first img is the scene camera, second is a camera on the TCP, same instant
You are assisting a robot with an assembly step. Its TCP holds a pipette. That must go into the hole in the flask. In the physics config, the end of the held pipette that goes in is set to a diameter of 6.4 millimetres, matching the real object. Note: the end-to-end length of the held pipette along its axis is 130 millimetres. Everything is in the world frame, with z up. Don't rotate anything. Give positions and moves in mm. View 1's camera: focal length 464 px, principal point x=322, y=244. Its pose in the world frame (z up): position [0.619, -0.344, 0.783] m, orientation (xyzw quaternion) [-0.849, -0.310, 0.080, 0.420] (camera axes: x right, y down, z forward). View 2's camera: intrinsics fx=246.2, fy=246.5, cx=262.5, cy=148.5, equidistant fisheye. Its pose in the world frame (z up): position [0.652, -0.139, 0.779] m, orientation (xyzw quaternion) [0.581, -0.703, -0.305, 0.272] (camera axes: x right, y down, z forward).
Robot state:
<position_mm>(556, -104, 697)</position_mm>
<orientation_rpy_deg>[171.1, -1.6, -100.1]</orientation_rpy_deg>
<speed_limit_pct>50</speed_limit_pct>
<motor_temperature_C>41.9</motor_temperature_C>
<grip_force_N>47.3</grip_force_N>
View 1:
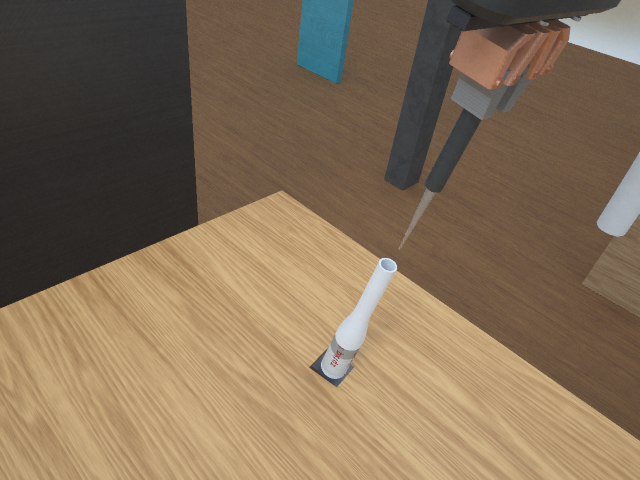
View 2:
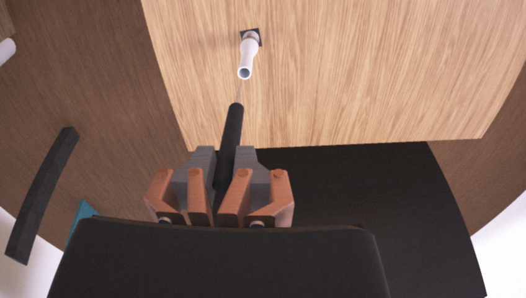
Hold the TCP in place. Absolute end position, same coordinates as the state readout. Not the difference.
(556, -104, 697)

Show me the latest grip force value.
47.3 N
